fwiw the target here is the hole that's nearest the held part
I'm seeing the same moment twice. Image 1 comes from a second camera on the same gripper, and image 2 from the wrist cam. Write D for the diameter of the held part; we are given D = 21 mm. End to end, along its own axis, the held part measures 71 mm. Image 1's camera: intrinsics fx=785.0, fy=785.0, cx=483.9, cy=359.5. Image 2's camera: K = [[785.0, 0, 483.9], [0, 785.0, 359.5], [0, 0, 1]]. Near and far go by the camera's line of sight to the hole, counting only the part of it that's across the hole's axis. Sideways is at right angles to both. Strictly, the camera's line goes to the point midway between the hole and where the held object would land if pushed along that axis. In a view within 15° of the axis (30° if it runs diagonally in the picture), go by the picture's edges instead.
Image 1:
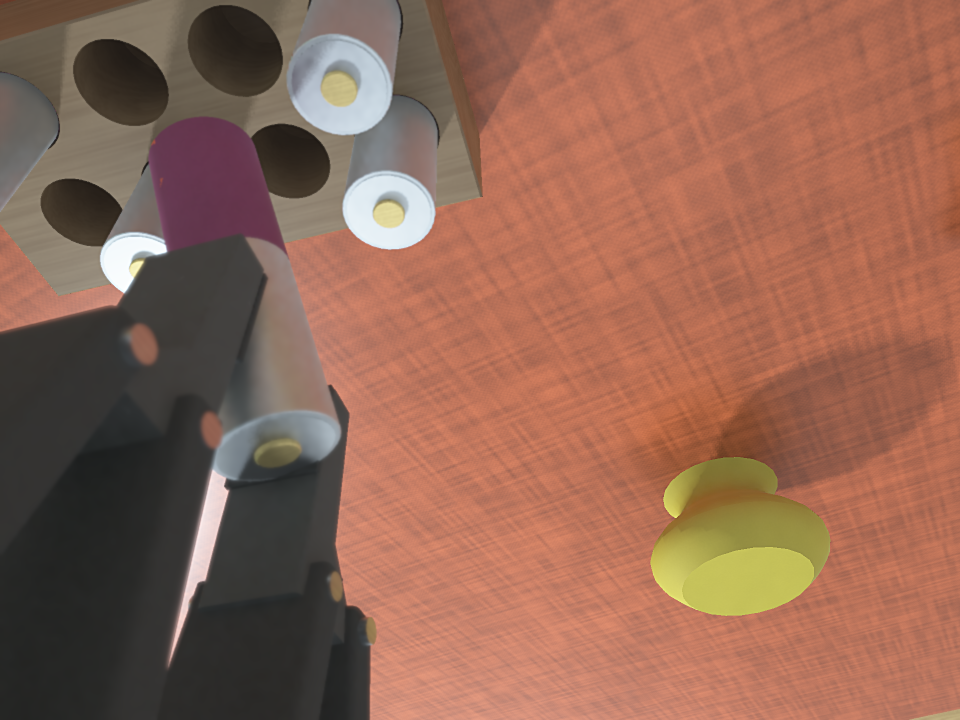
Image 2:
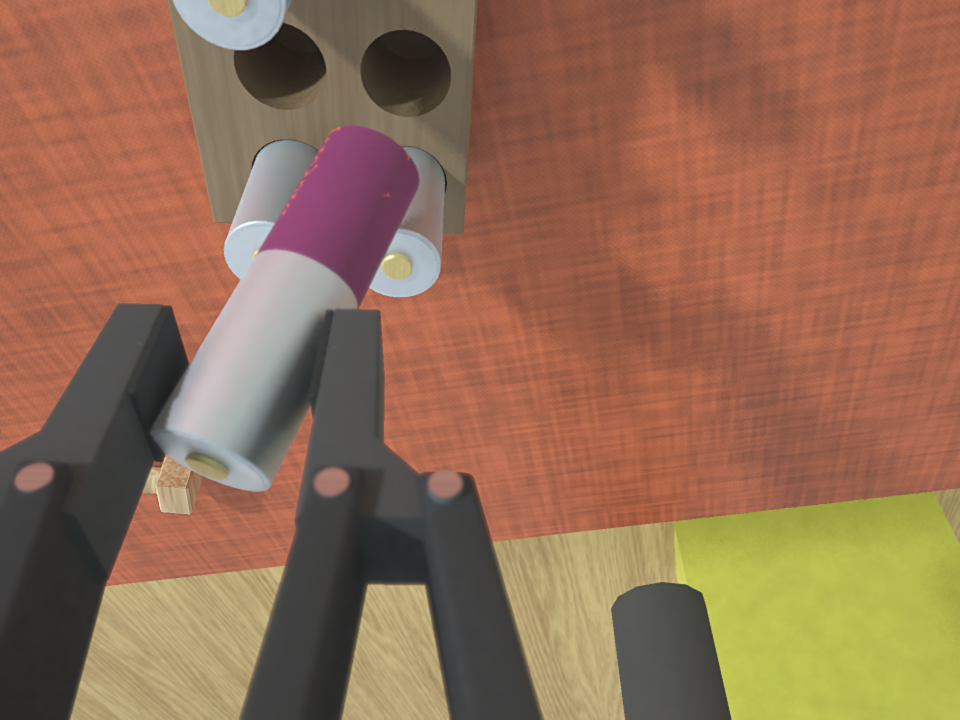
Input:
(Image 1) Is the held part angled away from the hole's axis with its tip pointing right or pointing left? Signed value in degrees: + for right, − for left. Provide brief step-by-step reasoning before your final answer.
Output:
Tip at x=203, y=157
50 mm back along its center line: x=252, y=350
If it were straight, that would be at x=131, y=316
The difference has a component of 126.0 px right
At about 6.38 px/mm, that's 126.0 / 6.38 = 19.7 mm
Its back end leans asin(19.7 / 50) = 23° that way, so its tip points left
Final answer: -23
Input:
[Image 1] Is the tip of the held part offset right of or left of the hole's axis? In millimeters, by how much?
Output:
3.1 mm right
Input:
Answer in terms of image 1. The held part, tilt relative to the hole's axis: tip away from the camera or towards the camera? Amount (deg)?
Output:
1° towards
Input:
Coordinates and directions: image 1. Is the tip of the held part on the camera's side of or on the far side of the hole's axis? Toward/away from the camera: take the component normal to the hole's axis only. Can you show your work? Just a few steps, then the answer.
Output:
Image 1: tip at x=203, y=157, hole at x=235, y=52
Image 2: tip at x=372, y=164, hole at x=405, y=75
Let g be the gap along the axis, d the offset away from image 1's camera, and s the offset to the right in image 1
s ≈ 3.1 mm
In image 1 it looks 21.5 mm out along the axis: 0.45 g + 0.9 d - 0.01 s = 21.5
In image 2 it looks 18.4 mm out along the axis: 0.43 g - 0.59 d + 0.68 s = 18.4
Solving: g = 41.9 mm, d = 3.0 mm
Final answer: Far side
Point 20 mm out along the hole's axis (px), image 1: x=217, y=89
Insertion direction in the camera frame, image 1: [-0.03, -0.69, 0.72]
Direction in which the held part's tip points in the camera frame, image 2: [0.31, -0.82, 0.49]
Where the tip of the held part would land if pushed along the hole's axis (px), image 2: x=387, y=73
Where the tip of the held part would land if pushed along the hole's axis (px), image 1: x=243, y=70
